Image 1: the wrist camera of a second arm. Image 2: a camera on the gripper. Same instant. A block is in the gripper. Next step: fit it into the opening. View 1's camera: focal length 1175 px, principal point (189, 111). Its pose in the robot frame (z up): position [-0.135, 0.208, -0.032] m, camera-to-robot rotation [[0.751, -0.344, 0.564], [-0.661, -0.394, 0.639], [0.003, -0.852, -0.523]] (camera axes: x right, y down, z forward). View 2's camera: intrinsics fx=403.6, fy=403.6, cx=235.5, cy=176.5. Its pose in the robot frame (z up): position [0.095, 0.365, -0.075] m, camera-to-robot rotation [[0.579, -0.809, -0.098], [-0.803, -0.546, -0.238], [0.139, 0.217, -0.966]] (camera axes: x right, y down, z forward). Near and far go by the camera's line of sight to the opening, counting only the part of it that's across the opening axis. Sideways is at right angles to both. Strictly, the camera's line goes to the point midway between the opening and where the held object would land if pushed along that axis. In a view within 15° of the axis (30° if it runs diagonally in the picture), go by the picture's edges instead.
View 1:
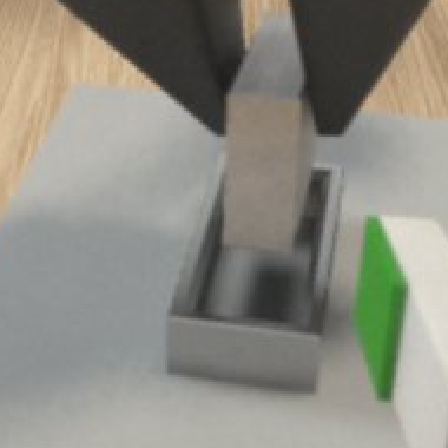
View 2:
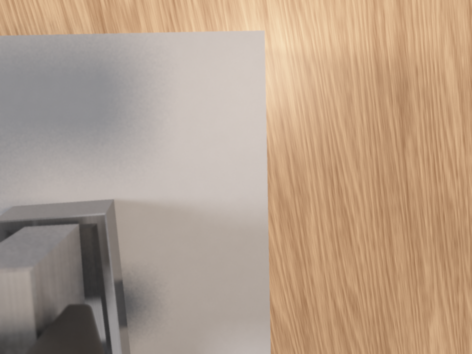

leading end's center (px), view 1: (272, 197)
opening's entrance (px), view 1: (263, 234)
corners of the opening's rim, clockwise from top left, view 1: (233, 163), (323, 173), (299, 318), (193, 305)
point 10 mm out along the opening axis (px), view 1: (265, 198)
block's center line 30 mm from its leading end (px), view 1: (279, 78)
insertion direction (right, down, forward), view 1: [0.00, 0.85, 0.52]
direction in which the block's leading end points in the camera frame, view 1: [-0.02, 0.90, 0.44]
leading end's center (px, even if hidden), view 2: (59, 301)
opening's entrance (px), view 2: (63, 314)
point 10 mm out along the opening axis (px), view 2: (54, 333)
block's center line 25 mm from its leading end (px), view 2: (27, 347)
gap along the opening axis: 5 mm
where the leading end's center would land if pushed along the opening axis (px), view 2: (64, 292)
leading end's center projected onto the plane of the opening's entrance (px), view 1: (272, 215)

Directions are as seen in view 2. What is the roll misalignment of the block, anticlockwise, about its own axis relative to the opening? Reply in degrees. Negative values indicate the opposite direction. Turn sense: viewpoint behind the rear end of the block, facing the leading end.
-1

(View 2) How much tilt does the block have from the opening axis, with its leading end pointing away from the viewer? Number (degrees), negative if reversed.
+4

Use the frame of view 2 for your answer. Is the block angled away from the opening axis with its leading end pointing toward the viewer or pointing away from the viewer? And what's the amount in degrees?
away, 4°

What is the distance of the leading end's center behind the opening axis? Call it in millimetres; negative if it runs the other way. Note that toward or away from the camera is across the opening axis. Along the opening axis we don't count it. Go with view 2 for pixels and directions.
-7

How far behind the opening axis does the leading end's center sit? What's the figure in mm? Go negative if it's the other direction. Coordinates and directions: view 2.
-7

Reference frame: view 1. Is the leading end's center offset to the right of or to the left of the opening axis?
right

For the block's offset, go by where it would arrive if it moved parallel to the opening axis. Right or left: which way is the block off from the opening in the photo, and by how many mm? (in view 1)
Right, 2 mm
